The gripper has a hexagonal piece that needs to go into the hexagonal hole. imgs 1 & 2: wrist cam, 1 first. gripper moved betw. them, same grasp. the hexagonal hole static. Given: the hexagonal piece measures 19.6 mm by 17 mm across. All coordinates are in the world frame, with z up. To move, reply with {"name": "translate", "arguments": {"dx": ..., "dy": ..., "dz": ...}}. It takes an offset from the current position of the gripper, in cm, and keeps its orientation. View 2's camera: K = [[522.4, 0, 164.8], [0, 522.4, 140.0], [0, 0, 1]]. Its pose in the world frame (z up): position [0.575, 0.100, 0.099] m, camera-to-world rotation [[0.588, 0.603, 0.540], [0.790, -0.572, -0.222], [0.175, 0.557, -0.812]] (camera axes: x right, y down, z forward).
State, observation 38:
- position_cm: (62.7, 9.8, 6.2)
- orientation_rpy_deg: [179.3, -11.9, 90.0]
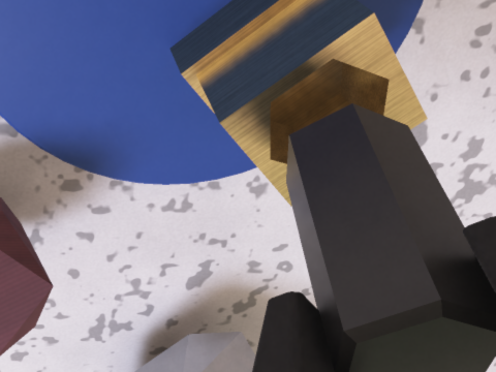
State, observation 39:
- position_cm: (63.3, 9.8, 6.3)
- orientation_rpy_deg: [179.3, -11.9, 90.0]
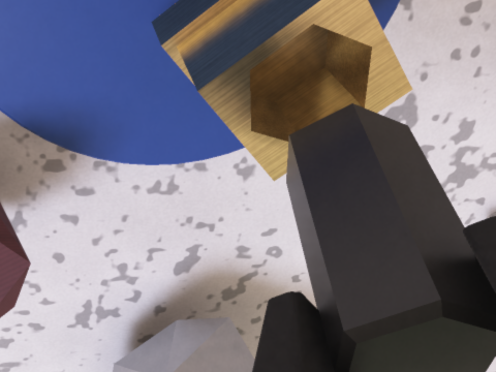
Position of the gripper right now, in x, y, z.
(63.3, 9.8, 6.3)

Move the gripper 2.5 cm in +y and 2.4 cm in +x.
{"name": "translate", "arguments": {"dx": 2.4, "dy": 2.5, "dz": 0.0}}

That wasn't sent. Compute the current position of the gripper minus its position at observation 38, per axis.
(0.6, 0.0, 0.1)
